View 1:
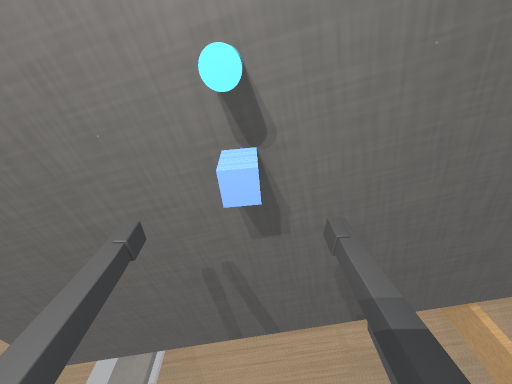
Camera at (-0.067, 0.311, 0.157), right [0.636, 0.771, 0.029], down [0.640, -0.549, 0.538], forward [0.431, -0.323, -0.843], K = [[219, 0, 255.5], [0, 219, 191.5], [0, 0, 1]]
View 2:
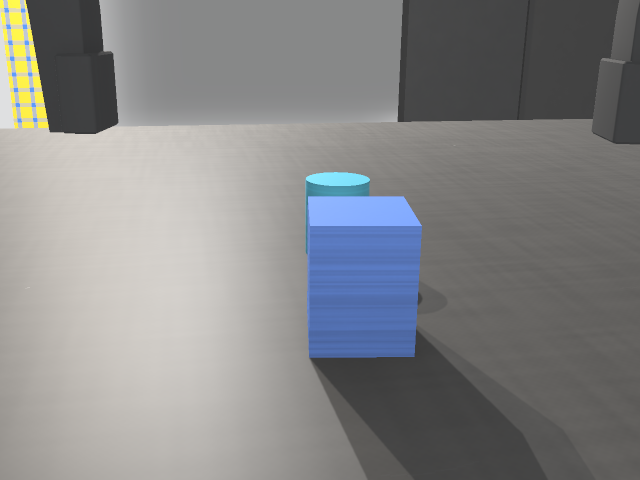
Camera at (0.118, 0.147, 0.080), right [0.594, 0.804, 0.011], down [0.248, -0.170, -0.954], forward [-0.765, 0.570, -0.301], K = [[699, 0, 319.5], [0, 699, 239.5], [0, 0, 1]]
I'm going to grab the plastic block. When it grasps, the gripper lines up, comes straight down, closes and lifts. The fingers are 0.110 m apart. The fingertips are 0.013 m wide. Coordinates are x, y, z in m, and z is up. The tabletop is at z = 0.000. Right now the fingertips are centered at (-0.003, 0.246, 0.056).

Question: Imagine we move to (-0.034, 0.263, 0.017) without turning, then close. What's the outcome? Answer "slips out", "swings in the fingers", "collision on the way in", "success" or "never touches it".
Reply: slips out

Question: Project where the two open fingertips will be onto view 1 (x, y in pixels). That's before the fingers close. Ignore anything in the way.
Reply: (142, 151) and (307, 148)

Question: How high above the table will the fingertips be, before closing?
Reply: 0.017 m
